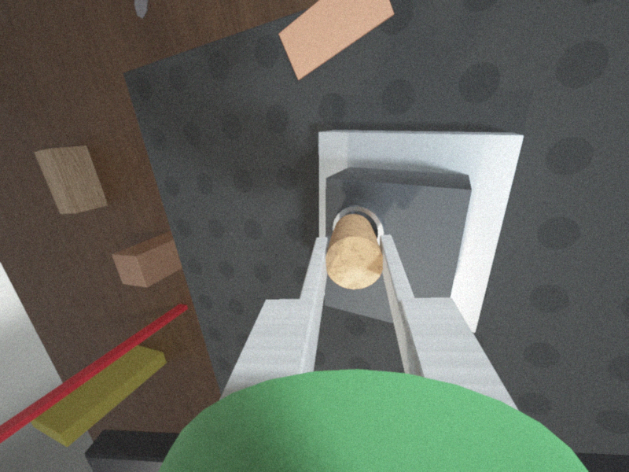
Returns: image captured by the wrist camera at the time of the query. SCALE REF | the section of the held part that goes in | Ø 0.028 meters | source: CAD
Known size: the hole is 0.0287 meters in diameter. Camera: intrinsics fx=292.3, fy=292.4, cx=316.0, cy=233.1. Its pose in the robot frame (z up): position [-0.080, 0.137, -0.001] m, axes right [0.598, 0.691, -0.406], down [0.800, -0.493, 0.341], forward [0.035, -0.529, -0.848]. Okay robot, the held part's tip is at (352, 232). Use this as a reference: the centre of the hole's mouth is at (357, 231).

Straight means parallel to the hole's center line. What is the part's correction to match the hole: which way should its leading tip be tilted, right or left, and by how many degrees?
Right, 18 degrees
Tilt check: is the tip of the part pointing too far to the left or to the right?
left
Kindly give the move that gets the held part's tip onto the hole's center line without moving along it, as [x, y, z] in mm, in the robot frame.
[1.9, -0.3, 0.0]
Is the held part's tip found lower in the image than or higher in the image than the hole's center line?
Higher
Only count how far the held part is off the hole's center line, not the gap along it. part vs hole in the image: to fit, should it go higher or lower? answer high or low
low
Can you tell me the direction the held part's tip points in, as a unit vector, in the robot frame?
[-0.19, -0.25, -0.95]
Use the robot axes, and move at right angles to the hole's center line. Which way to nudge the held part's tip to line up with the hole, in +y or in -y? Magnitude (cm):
0.0 cm
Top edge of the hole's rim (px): (358, 211)
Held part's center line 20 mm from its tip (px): (353, 244)
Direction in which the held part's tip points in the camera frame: [0.10, -0.36, 0.93]
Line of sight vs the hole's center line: 26°
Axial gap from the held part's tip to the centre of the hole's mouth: 0.6 cm
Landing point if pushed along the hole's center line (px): (355, 229)
